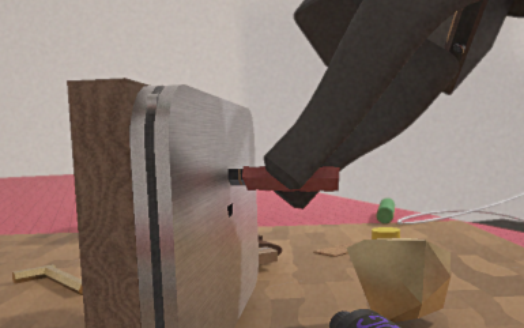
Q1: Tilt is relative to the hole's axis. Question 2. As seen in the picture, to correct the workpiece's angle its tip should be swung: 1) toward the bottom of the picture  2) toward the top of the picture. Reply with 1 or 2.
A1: 1

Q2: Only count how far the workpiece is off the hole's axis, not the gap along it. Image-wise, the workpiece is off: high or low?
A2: High

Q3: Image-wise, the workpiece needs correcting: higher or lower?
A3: Lower

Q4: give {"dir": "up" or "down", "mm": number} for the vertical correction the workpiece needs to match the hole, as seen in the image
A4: {"dir": "down", "mm": 11.6}
